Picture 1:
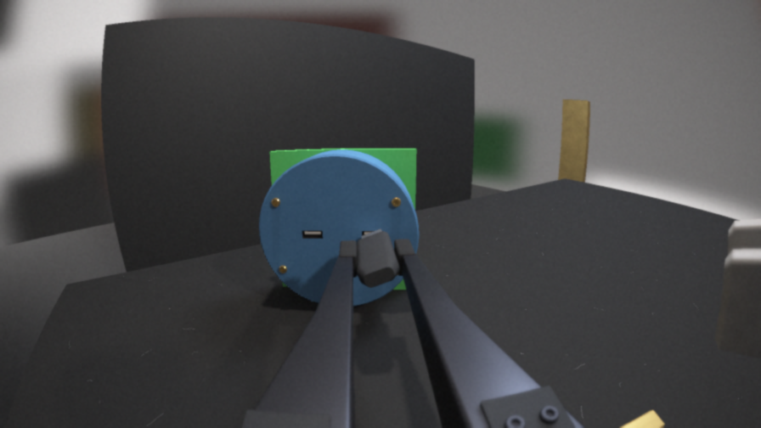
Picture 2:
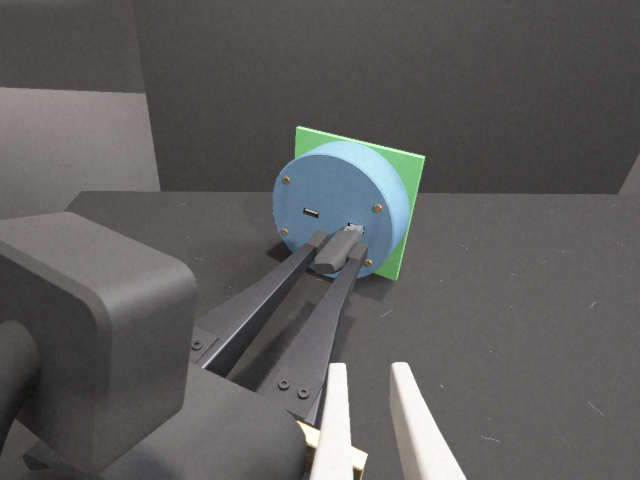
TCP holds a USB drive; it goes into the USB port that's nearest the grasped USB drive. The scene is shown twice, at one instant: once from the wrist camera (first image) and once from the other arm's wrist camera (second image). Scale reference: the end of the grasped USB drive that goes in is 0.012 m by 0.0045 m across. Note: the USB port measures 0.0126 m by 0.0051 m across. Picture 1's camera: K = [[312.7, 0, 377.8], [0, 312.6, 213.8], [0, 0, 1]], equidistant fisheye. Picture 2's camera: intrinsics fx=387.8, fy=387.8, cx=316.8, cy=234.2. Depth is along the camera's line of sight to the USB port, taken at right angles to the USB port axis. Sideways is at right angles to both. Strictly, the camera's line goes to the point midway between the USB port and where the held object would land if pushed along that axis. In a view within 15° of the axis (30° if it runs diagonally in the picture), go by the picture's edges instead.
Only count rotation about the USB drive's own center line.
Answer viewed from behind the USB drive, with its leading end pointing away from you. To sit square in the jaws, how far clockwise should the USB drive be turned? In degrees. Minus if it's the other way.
+20
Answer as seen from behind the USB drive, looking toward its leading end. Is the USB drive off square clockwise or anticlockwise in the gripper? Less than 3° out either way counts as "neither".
anticlockwise
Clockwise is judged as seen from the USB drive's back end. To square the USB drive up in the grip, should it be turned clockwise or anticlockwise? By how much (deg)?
20° clockwise
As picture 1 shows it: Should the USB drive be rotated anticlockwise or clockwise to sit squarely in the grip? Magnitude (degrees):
20° clockwise
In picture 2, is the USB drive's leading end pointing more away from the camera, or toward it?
away
